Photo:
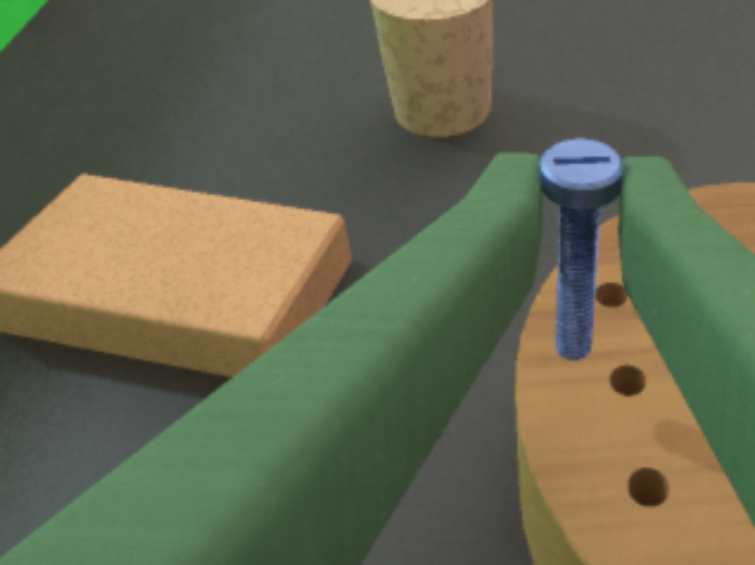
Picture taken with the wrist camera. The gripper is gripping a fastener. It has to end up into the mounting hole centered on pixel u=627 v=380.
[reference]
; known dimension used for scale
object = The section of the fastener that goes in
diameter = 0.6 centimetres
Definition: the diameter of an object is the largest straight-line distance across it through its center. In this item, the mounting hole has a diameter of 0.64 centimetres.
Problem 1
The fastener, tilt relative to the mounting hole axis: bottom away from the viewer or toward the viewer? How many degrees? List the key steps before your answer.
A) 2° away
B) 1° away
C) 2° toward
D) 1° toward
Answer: If it were straight, the fastener would be seen about 39° from end-on
It's seen about 41° from end-on
Its tail end leans 41 - 39 = 2° away from the viewer, so its bottom points toward the viewer
Answer: C

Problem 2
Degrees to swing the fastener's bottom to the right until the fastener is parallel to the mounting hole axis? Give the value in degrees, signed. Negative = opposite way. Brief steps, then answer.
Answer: Bottom at (573, 347)
30 mm back along its center line: (580, 202)
If it were straight, that would be at (576, 209)
The difference has a component of 2.7 px to the right
At about 7.1 px/mm, that's 2.7 / 7.1 = 0.4 mm
Its tail end leans asin(0.4 / 30) = 1° that way, so its bottom points to the left
Answer: 1

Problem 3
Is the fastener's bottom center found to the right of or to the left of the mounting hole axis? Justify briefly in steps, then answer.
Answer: Bottom at (573, 347), mounting hole at (627, 380)
Gap along the axis ≈ 11.6 mm
Pushed straight in, it lands at (572, 391)
Its miss has a component of 54.5 px to the left
Scale that way ≈ 5.85 px/mm
Offset = 54.5 / 5.85 = 9.3 mm
Answer: Left

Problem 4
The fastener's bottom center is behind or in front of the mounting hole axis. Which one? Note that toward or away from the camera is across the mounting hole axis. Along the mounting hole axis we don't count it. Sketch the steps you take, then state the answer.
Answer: Bottom at (573, 347), mounting hole at (627, 380)
Gap along the axis ≈ 11.6 mm
Pushed straight in, it lands at (572, 391)
Its miss has a component of 15.2 px toward the viewer
Scale that way ≈ 4.96 px/mm
Offset = 15.2 / 4.96 = 3.1 mm
Answer: In front
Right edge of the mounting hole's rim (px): (646, 381)
